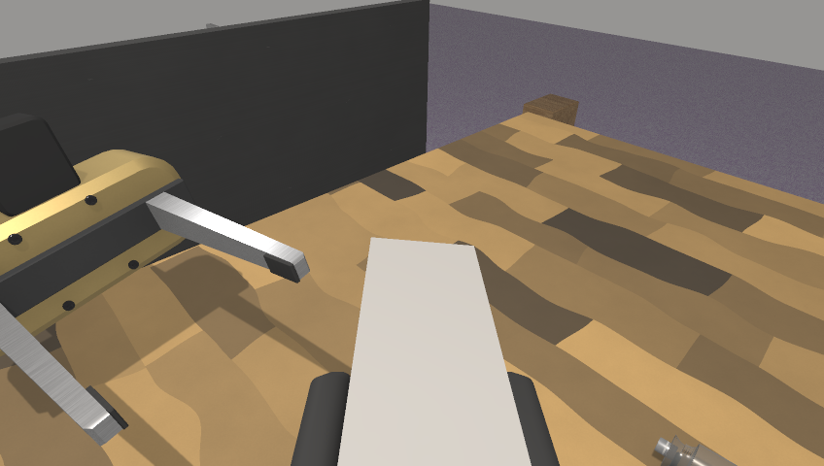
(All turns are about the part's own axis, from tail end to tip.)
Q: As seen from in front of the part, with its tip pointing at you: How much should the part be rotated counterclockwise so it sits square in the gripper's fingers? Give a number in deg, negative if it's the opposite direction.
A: -5

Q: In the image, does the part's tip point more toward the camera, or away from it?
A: Away

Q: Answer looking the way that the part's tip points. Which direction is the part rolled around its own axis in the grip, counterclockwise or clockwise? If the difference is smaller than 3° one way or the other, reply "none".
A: Clockwise
